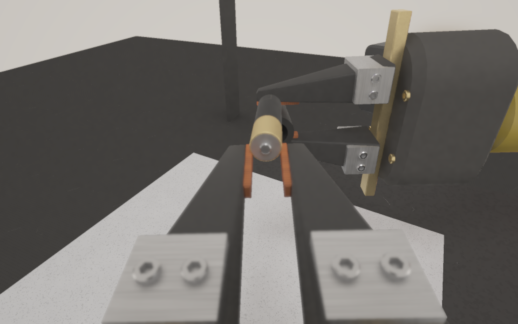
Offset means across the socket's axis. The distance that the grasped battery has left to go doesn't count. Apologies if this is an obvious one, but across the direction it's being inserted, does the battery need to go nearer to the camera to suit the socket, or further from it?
further
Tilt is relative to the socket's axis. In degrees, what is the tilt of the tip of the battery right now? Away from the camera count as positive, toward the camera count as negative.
+4°
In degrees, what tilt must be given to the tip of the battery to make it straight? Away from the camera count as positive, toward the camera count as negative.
-4°
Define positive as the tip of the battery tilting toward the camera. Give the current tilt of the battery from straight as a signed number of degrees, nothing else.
-4
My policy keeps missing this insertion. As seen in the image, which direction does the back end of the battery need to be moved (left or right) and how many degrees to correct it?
Right, 6 degrees
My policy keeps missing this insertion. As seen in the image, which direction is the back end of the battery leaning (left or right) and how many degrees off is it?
Left, 6 degrees
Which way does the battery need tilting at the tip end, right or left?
Left
